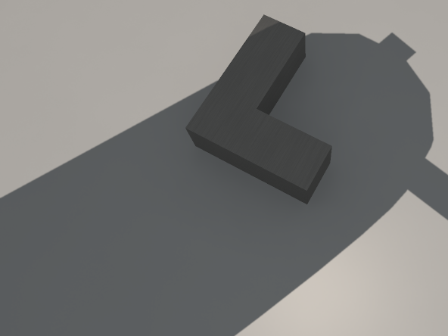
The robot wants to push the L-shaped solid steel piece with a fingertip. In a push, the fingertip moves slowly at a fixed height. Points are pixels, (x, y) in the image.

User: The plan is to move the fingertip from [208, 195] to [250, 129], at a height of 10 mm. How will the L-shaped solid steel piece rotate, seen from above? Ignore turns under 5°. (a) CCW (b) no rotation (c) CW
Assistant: b

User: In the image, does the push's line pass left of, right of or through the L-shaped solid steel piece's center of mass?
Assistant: Through it

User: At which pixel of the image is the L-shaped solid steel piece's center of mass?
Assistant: [261, 112]
